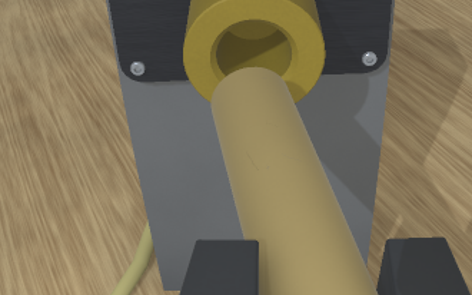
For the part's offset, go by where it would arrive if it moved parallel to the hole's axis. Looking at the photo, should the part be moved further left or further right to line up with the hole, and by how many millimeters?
Further right, 1.6 mm
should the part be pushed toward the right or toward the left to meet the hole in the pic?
toward the right
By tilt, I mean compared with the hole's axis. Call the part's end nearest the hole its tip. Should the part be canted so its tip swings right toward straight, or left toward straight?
Right
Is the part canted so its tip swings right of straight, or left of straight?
Left
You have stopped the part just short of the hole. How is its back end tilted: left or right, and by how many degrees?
Right, 10°
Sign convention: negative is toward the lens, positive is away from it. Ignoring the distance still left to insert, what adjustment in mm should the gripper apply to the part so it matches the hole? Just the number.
-4.2
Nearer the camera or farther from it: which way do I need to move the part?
Nearer the camera.
